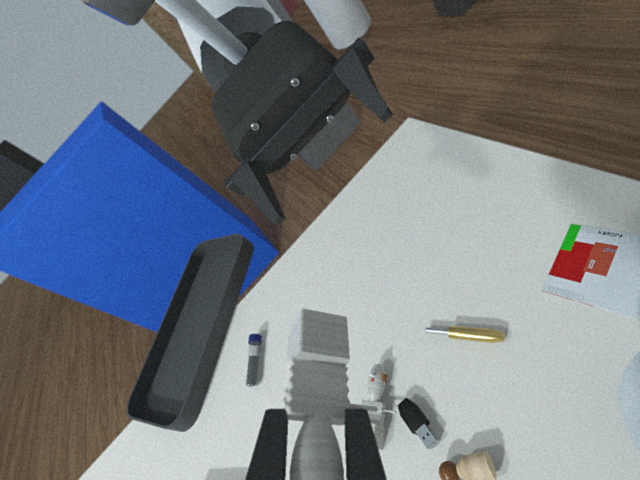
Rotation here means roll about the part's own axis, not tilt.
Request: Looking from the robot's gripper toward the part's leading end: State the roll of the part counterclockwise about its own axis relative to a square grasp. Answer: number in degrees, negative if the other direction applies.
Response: -18
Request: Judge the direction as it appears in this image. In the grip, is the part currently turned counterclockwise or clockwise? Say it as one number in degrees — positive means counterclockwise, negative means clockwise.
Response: -18
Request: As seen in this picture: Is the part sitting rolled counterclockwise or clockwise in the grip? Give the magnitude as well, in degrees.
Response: clockwise, 18°
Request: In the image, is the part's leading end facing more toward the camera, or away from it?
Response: away
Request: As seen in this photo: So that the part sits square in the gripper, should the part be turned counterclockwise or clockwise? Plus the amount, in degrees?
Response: counterclockwise, 18°
